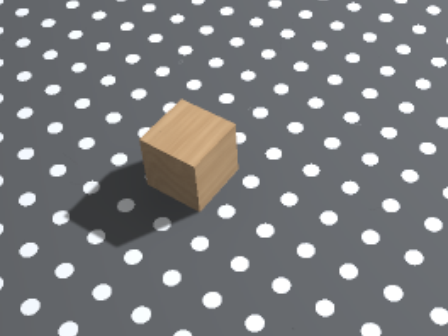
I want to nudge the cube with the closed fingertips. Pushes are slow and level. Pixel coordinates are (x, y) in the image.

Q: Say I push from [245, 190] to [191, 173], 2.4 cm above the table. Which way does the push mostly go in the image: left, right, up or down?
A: left

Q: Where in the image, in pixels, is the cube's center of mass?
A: [190, 154]

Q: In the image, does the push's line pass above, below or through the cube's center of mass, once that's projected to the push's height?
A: Below it

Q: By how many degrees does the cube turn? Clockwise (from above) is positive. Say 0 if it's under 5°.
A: 28
